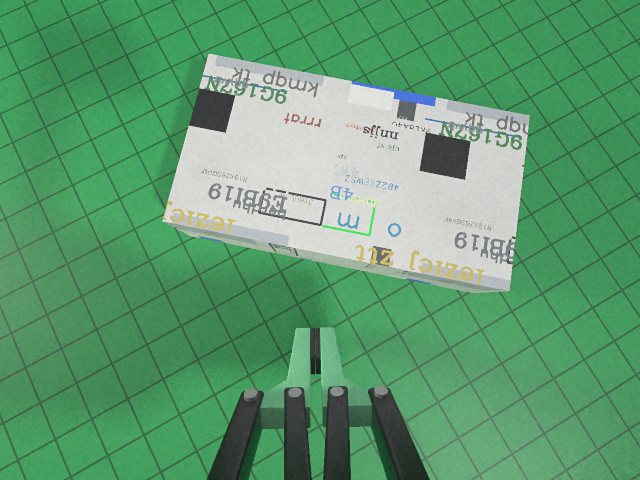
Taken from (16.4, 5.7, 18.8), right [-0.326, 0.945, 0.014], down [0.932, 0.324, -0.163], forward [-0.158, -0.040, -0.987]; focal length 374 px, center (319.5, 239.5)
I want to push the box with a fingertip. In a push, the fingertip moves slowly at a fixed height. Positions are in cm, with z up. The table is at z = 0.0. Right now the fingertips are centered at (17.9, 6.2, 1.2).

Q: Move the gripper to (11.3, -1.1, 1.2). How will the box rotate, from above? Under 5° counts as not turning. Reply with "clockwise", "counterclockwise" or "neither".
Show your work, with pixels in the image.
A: The push goes from (315, 336) to (219, 156).
In the image, it goes mostly up.
The center of mass is at (348, 180).
The push's line passes left of the center of mass.
Pushing up, left of the center of mass, turns it clockwise.
Answer: clockwise

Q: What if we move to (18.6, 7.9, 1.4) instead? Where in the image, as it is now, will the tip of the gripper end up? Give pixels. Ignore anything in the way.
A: (345, 364)

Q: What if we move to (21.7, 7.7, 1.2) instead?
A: (318, 430)

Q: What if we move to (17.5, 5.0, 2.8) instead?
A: (291, 321)
